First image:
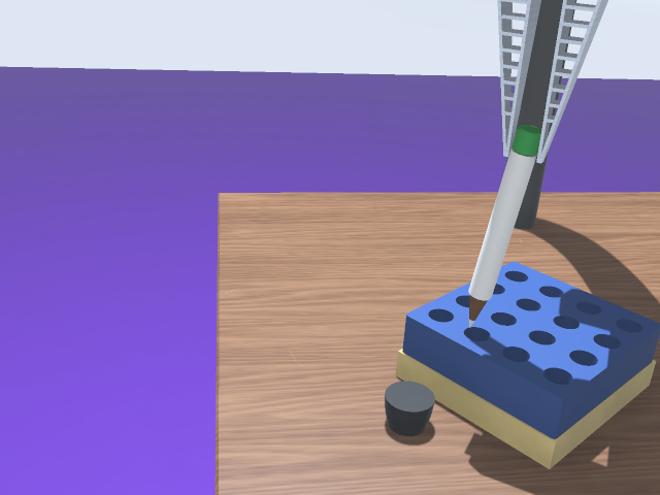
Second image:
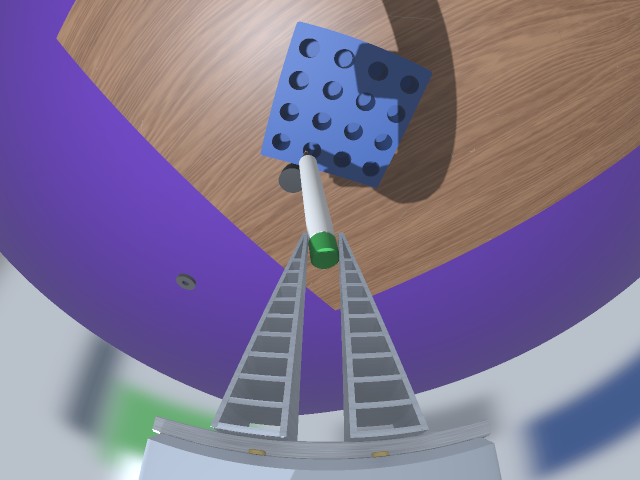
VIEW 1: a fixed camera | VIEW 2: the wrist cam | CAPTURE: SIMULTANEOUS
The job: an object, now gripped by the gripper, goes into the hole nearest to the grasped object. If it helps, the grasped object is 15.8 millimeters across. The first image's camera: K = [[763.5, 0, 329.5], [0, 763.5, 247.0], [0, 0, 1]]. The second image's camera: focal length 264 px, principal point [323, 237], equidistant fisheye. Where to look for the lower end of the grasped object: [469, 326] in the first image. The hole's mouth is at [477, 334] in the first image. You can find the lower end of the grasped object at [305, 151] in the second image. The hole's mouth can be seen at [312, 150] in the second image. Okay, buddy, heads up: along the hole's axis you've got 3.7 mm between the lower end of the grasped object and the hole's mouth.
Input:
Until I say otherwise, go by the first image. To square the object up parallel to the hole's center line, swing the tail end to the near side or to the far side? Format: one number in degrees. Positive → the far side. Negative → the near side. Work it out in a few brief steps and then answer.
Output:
If it were straight, the object would be seen about 59° from end-on
It's seen about 57° from end-on
Its tail end leans 59 - 57 = 2° to the near side, so its leading end points to the far side
So: +2

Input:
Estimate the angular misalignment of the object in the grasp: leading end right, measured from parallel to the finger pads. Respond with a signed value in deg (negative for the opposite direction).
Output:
-8

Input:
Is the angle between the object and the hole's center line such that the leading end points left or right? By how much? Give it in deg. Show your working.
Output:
Leading end at [469, 326]
50 mm back along its center line: [488, 265]
If it were straight, that would be at [479, 262]
The difference has a component of 9.5 px right
At about 1.54 px/mm, that's 9.5 / 1.54 = 6.2 mm
Its tail end leans asin(6.2 / 50) = 7° that way, so its leading end points left
So: Left, 7 degrees
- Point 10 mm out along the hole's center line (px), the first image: [479, 321]
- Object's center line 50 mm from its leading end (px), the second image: [309, 174]
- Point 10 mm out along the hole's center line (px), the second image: [311, 154]
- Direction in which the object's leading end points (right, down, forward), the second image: [-0.13, -0.65, 0.75]
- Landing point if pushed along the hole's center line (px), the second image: [306, 150]
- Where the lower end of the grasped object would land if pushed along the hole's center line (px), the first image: [469, 331]
